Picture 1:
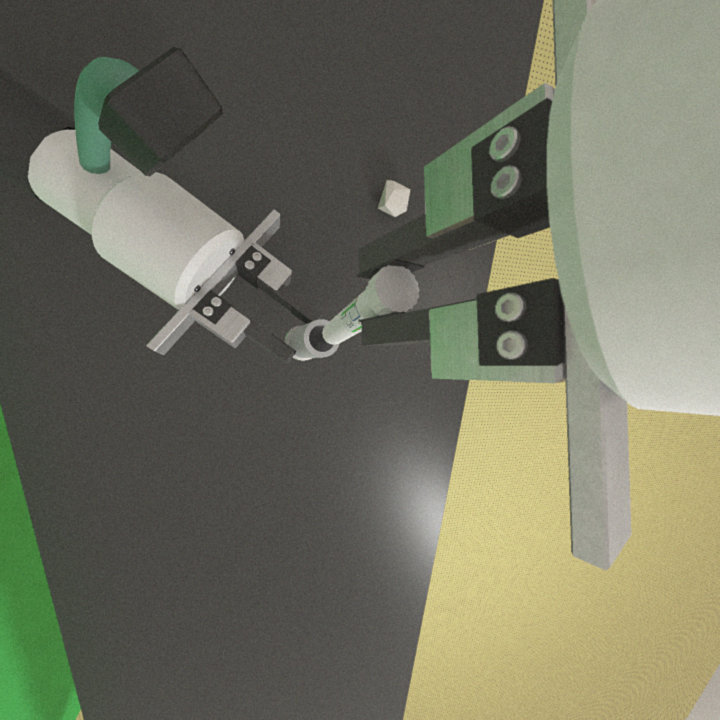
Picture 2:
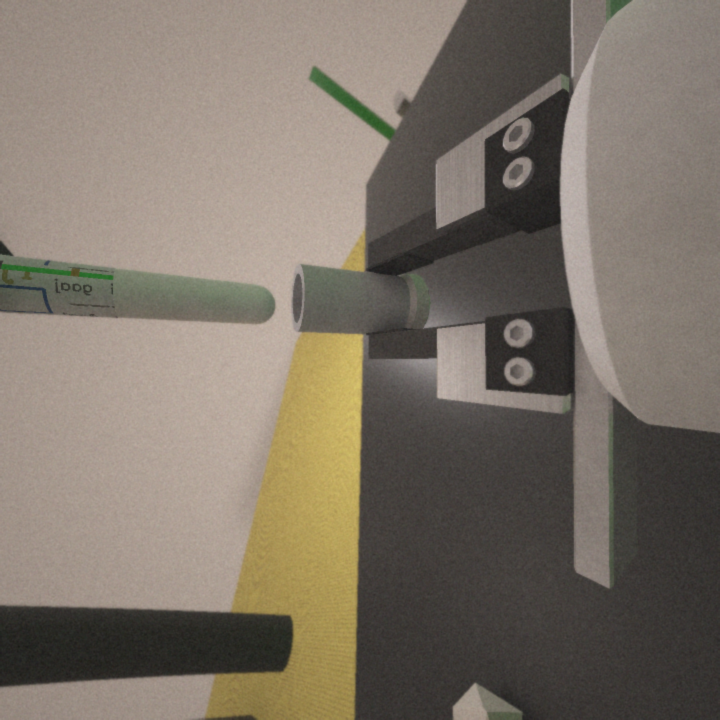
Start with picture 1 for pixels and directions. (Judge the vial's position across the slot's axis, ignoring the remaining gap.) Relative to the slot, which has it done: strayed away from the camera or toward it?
away
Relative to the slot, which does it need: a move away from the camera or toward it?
toward
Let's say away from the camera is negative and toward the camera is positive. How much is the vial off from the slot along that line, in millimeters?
-3.3 mm
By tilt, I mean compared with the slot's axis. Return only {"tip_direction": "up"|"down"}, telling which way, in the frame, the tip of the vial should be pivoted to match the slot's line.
{"tip_direction": "up"}
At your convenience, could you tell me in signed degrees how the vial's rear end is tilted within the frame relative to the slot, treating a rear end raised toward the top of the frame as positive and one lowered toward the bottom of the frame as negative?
+6.7°
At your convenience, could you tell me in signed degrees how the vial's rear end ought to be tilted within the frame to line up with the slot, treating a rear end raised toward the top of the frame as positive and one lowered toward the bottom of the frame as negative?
-6.7°
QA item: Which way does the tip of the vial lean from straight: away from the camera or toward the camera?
The tip leans 4.5° away from the camera.
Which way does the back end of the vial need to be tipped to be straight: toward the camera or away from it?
The back end needs to be tipped away from the camera.
